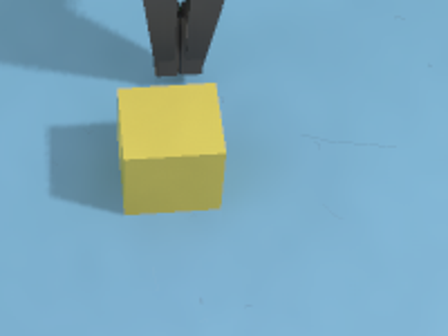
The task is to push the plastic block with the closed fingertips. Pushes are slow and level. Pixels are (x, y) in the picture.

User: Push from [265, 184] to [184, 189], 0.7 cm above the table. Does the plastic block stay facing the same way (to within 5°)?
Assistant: No

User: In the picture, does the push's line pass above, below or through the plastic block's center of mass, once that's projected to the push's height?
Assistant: Below it
